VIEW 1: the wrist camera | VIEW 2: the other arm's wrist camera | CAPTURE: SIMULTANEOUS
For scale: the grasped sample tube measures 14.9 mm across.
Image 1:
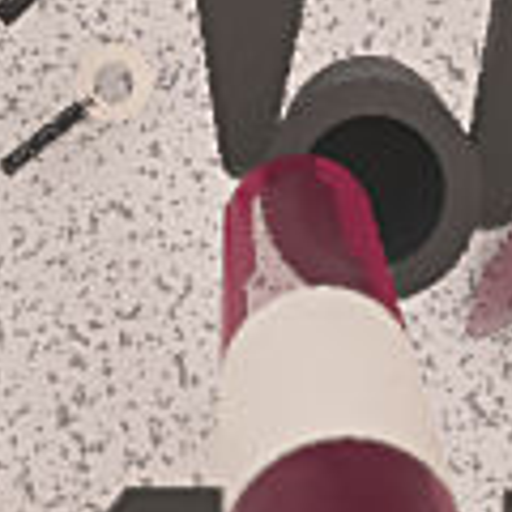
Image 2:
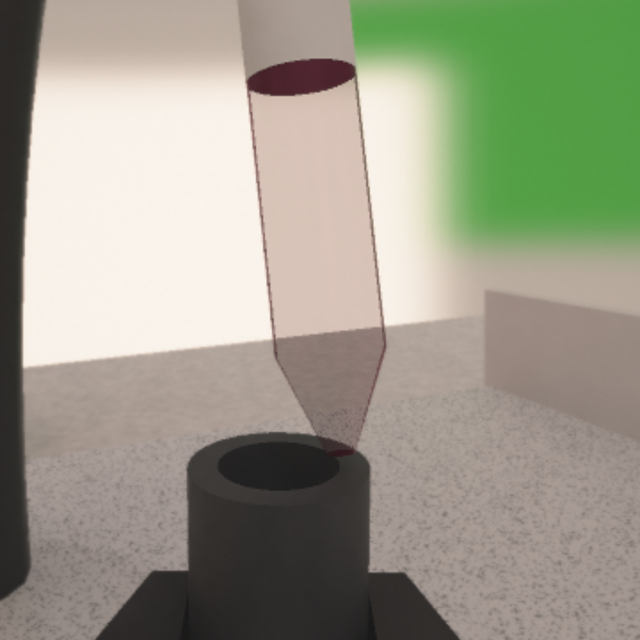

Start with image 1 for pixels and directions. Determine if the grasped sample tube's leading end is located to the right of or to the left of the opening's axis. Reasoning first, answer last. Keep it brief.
Tip at [292, 189], opening at [371, 190]
Gap along the axis ≈ 1.0 mm
Pushed straight in, it lands at [292, 188]
Its miss has a component of 78.5 px to the left
Scale that way ≈ 9.37 px/mm
Offset = 78.5 / 9.37 = 8.4 mm
Final answer: left

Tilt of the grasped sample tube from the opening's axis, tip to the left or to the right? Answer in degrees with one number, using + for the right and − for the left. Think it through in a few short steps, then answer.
Tip at [292, 189]
50 mm back along its center line: [319, 384]
If it were straight, that would be at [270, 278]
The difference has a component of 49.5 px to the right
At about 13.32 px/mm, that's 49.5 / 13.32 = 3.7 mm
Its rear end leans asin(3.7 / 50) = 4° that way, so its tip points to the left
Final answer: -4

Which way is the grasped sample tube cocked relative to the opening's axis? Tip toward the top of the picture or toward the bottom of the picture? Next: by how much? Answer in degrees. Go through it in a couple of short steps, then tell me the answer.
Tip at [292, 189]
50 mm back along its center line: [319, 384]
If it were straight, that would be at [270, 278]
The difference has a component of 108.7 px toward the bottom of the picture
At about 13.86 px/mm, that's 108.7 / 13.86 = 7.8 mm
Its rear end leans asin(7.8 / 50) = 9° that way, so its tip points toward the top of the picture
Final answer: 9° up
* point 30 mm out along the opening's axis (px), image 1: [376, 236]
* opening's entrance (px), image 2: [278, 464]
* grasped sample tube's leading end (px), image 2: [341, 452]
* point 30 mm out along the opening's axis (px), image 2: [278, 233]
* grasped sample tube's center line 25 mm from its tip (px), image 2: [320, 264]
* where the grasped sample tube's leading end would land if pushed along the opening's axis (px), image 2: [341, 459]

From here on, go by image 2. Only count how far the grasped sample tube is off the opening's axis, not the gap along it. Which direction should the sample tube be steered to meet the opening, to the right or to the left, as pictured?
It should be steered to the left.

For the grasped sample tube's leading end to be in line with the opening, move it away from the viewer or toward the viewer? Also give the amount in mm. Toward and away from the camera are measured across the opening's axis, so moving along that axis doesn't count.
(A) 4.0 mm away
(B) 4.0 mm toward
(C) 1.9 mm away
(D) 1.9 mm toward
D

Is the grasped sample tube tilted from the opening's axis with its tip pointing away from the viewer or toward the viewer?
toward

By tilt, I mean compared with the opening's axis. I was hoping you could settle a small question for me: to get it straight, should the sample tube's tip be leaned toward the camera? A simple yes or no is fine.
No
